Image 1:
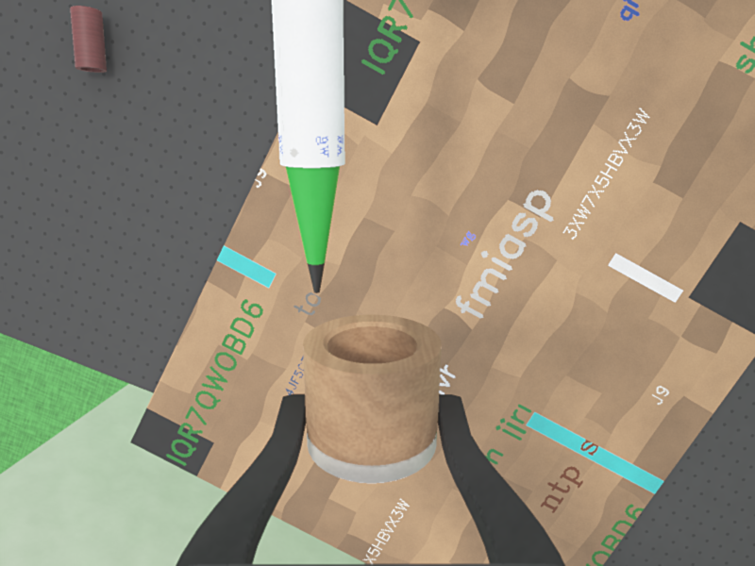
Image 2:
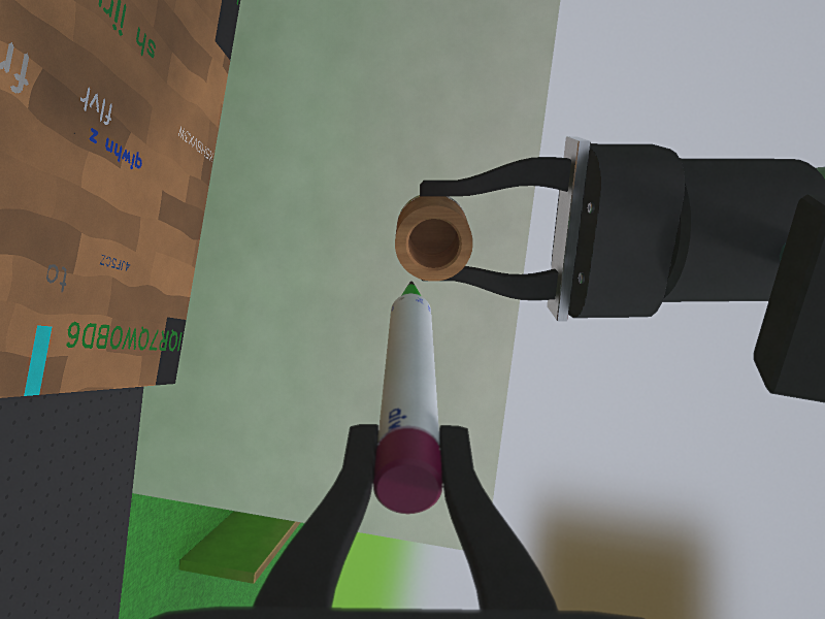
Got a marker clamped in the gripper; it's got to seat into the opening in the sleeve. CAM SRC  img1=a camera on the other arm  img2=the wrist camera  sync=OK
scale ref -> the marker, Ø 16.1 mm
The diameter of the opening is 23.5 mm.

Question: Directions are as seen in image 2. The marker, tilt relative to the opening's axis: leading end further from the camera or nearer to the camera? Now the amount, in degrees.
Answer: 0°

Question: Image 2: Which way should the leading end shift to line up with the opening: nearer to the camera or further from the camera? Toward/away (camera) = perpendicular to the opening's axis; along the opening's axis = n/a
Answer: Nearer

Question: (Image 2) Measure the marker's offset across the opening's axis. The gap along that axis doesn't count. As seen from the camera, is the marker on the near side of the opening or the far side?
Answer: far
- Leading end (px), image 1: [316, 292]
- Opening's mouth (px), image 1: [372, 340]
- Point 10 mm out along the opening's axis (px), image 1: [372, 304]
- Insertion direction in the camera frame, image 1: [-0.01, 0.95, 0.32]
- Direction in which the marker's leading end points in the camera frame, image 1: [-0.01, 0.95, 0.32]
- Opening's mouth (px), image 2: [433, 244]
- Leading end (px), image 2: [411, 282]
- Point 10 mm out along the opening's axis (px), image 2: [434, 250]
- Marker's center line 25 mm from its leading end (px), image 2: [411, 303]
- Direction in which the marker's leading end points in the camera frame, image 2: [0.00, -0.39, 0.92]
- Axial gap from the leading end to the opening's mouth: 9.8 mm
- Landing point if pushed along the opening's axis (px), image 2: [411, 275]
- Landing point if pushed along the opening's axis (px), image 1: [317, 325]

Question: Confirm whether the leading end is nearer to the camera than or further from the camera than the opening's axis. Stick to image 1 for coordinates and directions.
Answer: Further

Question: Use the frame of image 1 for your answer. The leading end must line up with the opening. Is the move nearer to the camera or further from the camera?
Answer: Nearer
